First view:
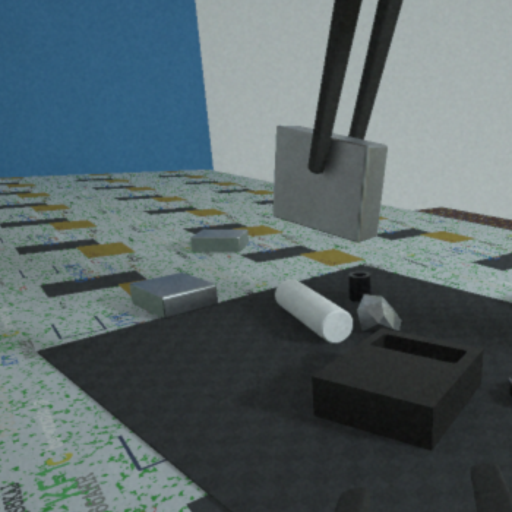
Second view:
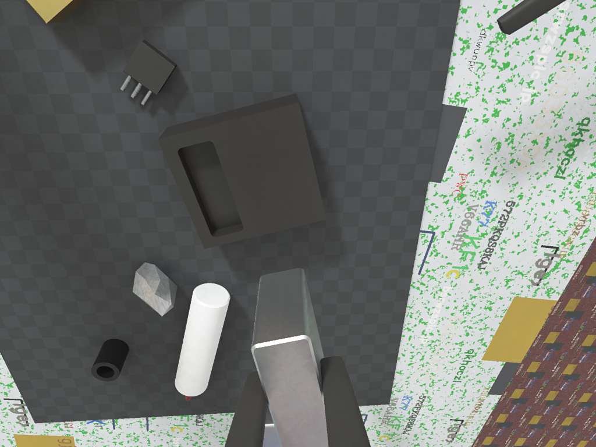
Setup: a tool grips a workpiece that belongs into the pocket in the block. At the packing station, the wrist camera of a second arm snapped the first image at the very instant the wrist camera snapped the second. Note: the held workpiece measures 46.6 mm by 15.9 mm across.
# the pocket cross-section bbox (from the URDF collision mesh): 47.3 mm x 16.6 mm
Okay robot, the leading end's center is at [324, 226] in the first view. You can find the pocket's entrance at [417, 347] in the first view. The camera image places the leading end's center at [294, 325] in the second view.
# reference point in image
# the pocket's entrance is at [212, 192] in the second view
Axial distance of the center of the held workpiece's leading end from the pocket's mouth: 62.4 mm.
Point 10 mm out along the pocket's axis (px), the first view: [418, 329]
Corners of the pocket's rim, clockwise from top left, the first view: [368, 344], [384, 333], [468, 350], [456, 364]
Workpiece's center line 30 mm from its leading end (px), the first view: [329, 157]
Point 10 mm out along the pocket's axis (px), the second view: [209, 201]
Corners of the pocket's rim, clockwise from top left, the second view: [176, 149], [212, 139], [244, 230], [212, 238]
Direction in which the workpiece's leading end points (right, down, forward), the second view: [-0.03, -0.36, 0.93]
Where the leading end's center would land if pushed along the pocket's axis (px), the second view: [287, 238]
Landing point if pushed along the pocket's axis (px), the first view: [329, 355]
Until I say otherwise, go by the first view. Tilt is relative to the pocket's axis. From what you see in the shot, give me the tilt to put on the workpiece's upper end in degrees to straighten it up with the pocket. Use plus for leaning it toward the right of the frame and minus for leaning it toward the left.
-7.1°
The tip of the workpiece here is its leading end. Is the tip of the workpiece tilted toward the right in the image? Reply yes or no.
no
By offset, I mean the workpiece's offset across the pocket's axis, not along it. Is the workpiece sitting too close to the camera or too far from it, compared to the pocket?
Too close
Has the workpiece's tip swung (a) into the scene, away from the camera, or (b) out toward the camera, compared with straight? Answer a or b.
a
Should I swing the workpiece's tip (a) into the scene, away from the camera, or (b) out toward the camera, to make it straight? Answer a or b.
b
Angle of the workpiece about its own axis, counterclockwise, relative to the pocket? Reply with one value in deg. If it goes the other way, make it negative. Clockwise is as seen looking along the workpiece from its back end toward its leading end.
-2.2
